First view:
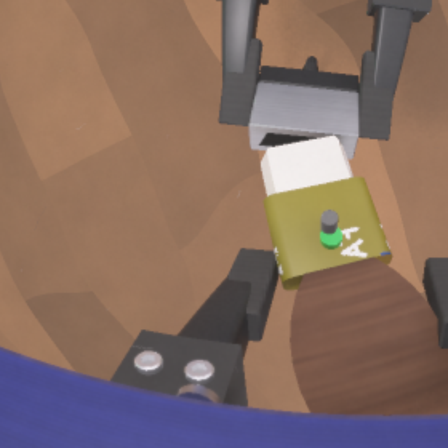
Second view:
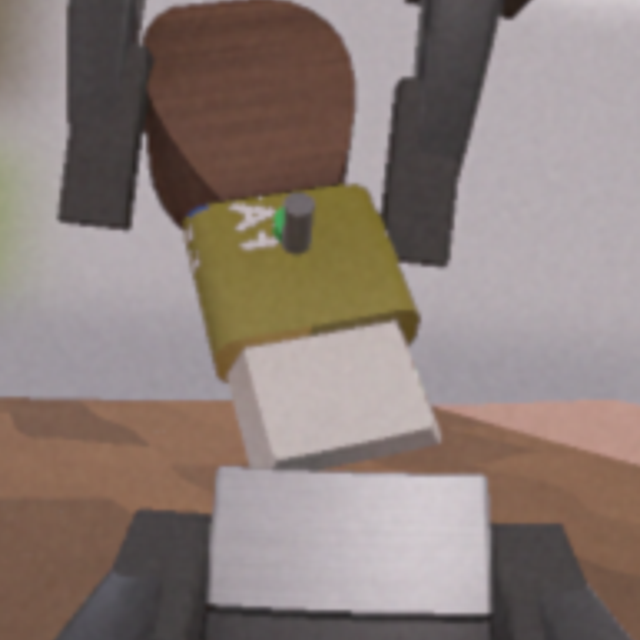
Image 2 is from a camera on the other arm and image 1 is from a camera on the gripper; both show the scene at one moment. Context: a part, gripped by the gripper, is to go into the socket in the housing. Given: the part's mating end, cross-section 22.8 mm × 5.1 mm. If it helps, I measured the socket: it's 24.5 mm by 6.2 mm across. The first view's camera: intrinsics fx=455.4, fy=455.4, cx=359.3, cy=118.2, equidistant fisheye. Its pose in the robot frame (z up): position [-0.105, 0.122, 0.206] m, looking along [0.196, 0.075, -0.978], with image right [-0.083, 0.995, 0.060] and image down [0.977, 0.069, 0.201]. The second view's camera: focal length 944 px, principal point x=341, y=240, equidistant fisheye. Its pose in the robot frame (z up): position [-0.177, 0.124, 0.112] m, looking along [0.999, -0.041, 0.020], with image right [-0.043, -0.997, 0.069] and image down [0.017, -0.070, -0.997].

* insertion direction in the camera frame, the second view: [-0.03, 0.78, -0.63]
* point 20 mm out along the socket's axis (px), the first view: x=296, y=207
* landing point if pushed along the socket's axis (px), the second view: x=353, y=481
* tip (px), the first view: x=301, y=147
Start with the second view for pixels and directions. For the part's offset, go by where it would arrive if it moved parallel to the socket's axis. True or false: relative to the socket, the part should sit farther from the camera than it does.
True
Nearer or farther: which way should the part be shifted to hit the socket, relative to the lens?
Farther
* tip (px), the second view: x=354, y=453
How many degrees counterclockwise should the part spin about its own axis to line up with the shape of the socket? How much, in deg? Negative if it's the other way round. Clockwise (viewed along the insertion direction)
-3.9
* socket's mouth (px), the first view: x=302, y=143
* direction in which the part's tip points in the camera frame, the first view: [-0.29, -0.76, 0.58]
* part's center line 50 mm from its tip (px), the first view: x=356, y=332
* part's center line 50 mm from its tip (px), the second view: x=255, y=146
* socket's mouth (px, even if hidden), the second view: x=351, y=491
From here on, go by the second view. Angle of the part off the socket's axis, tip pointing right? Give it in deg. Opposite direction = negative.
17.6
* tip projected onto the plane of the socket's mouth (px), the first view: x=302, y=136
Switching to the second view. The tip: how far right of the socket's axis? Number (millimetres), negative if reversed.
0.2
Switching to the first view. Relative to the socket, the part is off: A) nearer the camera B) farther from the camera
A
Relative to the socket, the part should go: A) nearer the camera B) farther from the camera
B
